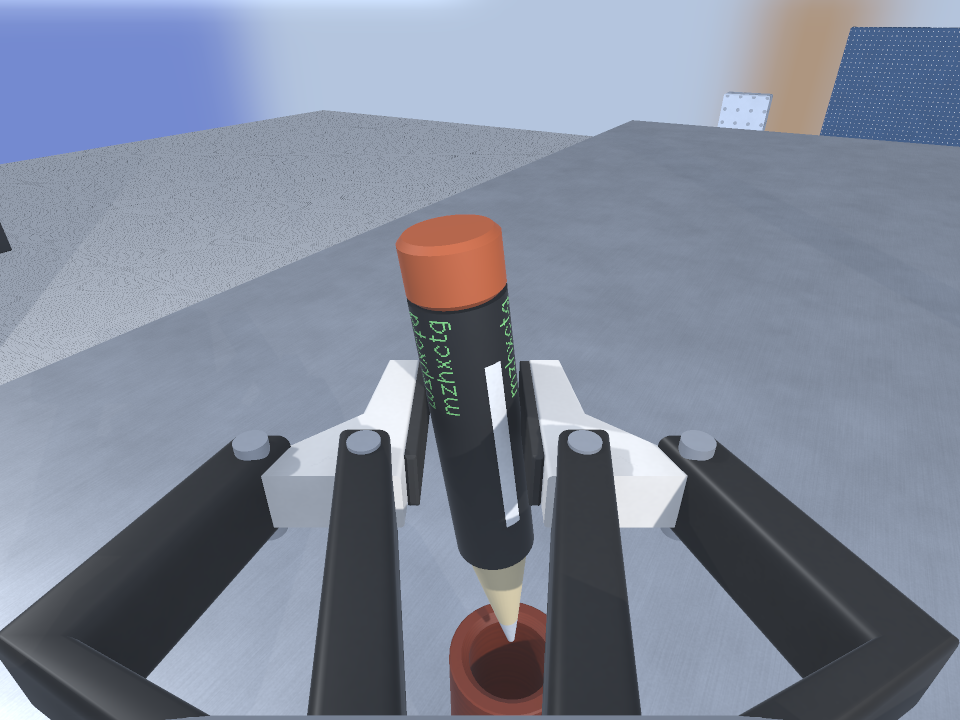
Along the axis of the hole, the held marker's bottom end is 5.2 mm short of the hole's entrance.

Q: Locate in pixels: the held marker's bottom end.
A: (511,638)

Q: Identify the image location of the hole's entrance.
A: (510,653)

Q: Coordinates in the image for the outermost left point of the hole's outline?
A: (469,649)

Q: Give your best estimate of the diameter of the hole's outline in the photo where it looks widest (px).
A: 83 px

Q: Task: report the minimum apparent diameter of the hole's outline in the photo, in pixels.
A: 77 px

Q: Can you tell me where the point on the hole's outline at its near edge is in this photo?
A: (507,694)

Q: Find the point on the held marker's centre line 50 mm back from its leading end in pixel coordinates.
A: (485,475)

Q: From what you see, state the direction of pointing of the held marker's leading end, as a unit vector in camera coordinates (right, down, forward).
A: [0.13, 0.85, 0.51]

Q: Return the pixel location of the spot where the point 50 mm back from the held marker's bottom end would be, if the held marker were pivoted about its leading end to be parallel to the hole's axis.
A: (519,473)

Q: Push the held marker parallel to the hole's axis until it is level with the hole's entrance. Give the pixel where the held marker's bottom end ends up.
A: (510,652)

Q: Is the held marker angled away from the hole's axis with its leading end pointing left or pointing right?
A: Right

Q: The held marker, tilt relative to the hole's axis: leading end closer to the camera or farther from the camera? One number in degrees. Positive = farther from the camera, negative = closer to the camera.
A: 1

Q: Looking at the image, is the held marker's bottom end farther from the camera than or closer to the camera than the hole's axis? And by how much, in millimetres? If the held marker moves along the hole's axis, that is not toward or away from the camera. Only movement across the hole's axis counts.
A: Farther, 0.3 mm

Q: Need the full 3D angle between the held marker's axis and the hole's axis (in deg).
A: 7°
